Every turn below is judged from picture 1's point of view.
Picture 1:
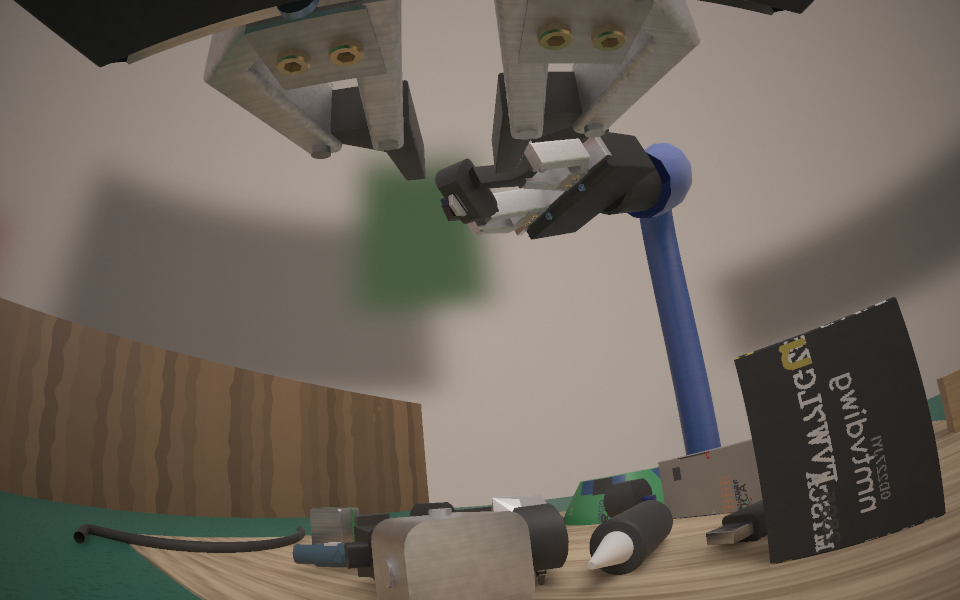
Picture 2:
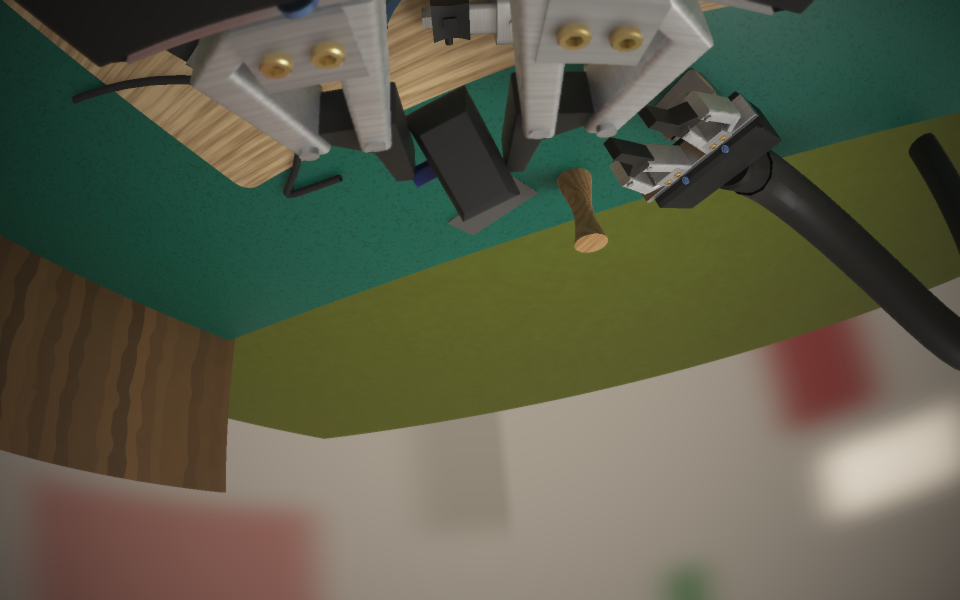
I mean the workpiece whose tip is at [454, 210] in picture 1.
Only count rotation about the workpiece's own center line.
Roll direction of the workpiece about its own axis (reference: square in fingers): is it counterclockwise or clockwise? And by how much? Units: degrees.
clockwise, 24°
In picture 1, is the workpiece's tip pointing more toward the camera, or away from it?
toward
